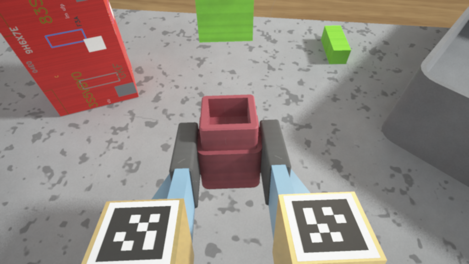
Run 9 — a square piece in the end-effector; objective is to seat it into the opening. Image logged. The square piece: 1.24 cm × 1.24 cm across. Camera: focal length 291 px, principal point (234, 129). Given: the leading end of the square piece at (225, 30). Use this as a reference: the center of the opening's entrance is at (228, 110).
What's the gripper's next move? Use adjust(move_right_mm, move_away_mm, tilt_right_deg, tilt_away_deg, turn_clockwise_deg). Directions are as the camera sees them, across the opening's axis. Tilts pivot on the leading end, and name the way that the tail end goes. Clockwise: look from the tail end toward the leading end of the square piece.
adjust(0.0, 0.0, 0, 0, 0)

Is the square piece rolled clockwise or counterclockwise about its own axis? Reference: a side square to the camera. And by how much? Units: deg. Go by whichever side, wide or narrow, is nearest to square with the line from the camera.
0°
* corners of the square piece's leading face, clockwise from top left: (201, 21), (248, 20), (252, 41), (199, 42)

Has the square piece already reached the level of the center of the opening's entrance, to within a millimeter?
no
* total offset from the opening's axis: 0.0 mm
